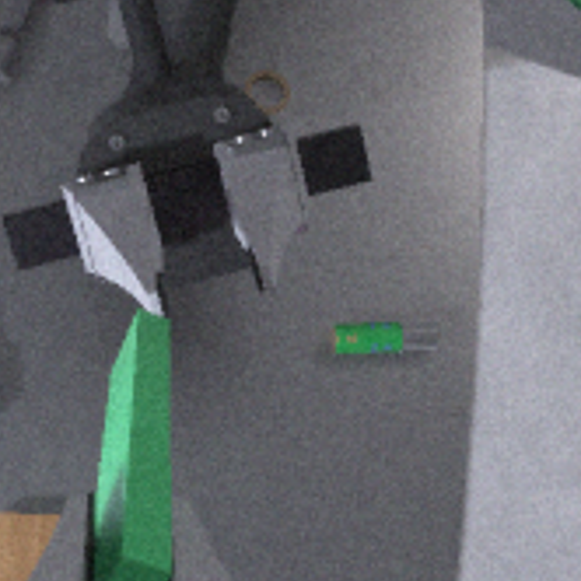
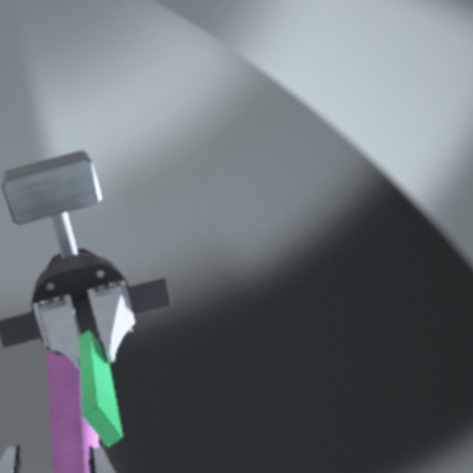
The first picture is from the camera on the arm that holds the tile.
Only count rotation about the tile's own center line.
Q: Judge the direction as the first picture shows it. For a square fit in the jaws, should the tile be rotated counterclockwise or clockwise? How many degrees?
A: 22° counterclockwise

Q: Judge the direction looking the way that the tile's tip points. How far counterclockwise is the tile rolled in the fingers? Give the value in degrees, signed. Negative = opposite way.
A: -22

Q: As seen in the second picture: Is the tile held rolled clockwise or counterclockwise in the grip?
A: Counterclockwise

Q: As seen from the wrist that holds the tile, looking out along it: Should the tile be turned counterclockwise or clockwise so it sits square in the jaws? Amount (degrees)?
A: 22° counterclockwise
